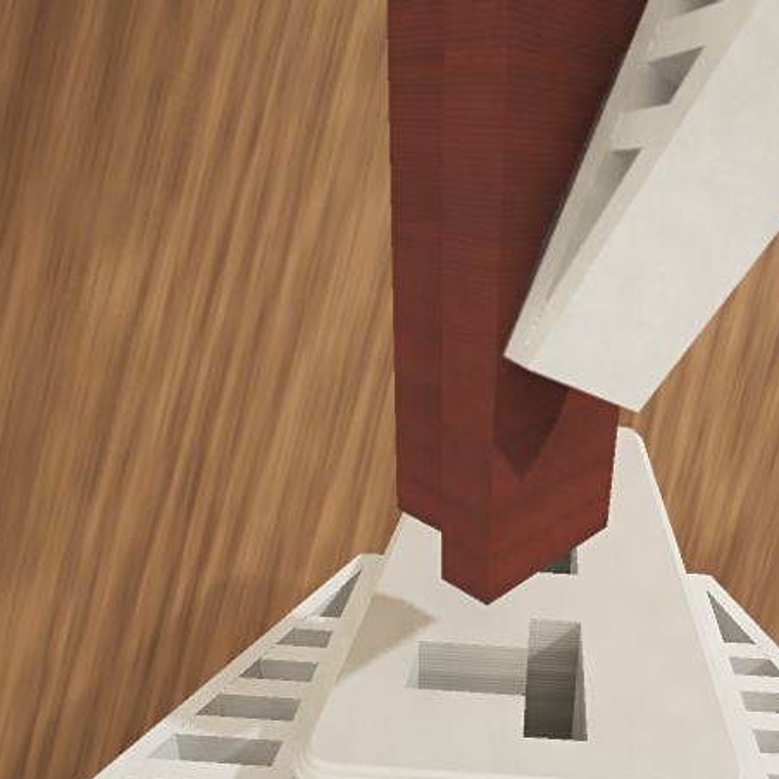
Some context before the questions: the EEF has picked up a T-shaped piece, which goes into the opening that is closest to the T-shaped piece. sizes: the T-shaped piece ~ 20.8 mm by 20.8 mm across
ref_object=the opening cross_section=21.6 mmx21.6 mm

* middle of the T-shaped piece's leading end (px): (482, 535)
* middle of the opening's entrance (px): (497, 669)
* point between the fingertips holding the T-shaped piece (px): (506, 349)
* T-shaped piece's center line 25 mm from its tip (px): (488, 325)
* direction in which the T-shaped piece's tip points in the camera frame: [-0.05, 0.93, 0.36]

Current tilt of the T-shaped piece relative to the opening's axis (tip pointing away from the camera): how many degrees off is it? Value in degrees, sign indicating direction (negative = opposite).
2

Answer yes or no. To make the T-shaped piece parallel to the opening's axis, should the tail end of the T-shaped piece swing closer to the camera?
no

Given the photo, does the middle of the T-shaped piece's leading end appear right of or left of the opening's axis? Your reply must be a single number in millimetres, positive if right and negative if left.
-2

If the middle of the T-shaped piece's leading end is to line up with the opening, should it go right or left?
right

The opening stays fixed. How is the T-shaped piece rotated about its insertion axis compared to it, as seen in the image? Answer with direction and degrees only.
clockwise 37 degrees
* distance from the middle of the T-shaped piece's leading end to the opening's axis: 2 mm
